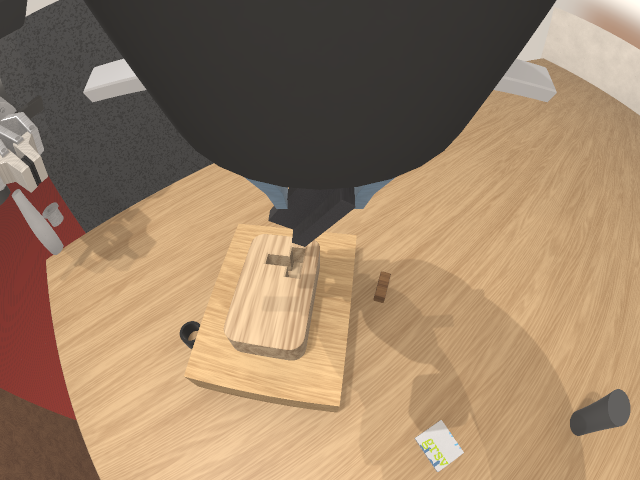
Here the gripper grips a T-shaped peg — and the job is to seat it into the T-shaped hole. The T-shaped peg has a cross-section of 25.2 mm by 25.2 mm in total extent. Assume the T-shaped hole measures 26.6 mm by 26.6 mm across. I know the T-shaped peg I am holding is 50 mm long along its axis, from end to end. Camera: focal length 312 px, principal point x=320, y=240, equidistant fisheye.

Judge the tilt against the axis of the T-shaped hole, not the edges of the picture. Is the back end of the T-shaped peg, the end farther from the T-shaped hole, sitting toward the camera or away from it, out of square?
Toward the camera
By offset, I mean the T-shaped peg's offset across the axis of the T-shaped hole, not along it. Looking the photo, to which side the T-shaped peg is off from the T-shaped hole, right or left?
Right
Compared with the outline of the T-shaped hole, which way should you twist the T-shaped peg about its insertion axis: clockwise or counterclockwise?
Twist it clockwise.
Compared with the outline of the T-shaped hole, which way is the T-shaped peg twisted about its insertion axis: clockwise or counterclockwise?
It's twisted counterclockwise.
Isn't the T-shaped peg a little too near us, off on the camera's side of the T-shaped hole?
Yes
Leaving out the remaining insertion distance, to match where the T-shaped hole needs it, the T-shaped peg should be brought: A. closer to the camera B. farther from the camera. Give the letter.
B
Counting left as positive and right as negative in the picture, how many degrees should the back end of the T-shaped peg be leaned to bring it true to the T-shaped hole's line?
29°
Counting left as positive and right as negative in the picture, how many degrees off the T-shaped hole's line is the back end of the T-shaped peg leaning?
-29°
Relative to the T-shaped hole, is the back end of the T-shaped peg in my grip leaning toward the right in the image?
Yes
